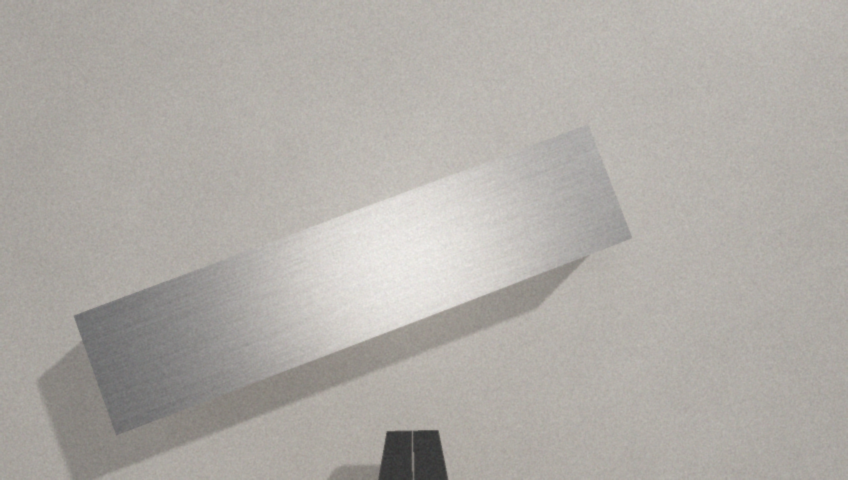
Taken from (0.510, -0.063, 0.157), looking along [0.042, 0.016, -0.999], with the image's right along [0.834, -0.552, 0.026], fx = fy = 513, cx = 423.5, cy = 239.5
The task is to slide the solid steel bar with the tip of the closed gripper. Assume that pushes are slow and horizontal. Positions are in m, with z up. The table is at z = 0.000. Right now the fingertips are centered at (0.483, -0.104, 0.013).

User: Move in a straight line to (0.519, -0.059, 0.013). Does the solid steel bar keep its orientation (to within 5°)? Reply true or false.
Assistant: false
